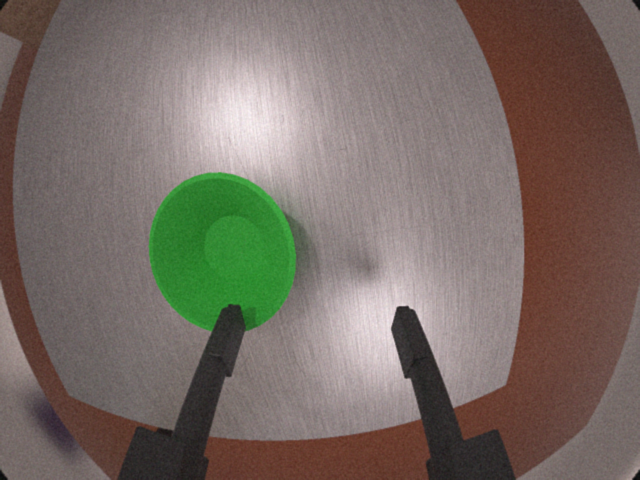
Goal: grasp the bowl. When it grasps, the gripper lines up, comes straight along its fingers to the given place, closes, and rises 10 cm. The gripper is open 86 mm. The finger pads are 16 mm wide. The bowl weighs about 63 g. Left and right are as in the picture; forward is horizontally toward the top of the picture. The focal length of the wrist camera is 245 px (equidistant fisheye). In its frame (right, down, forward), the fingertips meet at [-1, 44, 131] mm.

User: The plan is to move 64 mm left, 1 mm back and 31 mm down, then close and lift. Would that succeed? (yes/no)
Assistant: no

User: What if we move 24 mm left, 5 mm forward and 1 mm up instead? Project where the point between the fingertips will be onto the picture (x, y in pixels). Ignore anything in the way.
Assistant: [275, 312]
